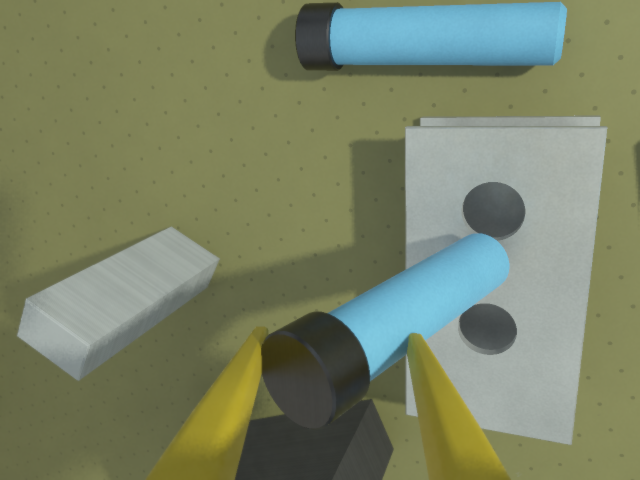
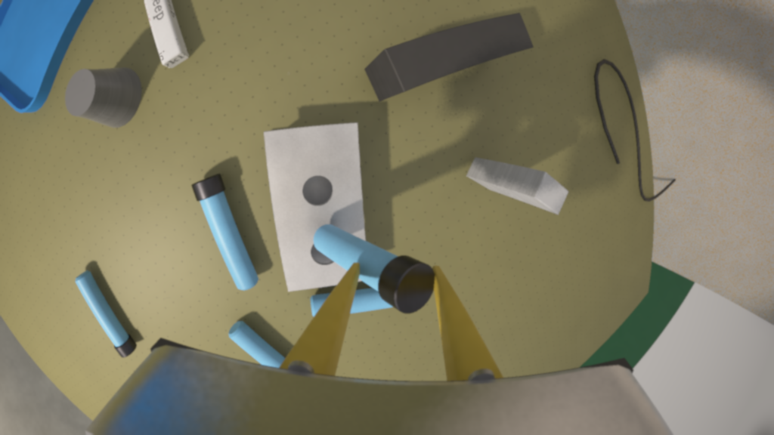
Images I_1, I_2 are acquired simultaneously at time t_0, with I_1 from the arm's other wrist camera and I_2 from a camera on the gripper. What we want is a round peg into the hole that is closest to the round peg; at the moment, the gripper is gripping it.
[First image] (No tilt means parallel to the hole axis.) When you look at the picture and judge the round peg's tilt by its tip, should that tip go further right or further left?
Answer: The tip should go further left.
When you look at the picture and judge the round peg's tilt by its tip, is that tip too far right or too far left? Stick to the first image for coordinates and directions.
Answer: The tip is too far right.
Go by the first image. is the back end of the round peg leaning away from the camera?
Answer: yes
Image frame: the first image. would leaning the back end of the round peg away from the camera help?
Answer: no
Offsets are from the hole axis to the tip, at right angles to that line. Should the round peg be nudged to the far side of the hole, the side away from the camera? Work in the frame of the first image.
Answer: No
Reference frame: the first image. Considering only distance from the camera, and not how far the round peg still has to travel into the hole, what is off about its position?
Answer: It is too far from the camera
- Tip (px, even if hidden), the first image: (484, 259)
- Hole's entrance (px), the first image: (492, 211)
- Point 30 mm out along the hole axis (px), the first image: (481, 245)
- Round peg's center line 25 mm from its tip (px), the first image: (438, 289)
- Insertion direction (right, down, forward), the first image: [0.36, -0.31, 0.88]
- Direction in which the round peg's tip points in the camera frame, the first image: [0.67, -0.28, 0.68]
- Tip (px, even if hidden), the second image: (325, 237)
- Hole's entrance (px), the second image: (325, 252)
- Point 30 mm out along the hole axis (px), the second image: (329, 273)
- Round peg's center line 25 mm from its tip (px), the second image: (346, 250)
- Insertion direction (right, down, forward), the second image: [-0.27, -0.27, 0.92]
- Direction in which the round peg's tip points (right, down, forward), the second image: [-0.60, -0.20, 0.78]
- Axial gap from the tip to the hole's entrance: 8 mm
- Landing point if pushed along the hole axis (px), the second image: (324, 233)
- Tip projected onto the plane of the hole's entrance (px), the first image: (486, 250)
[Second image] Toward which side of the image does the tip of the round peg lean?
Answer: Left
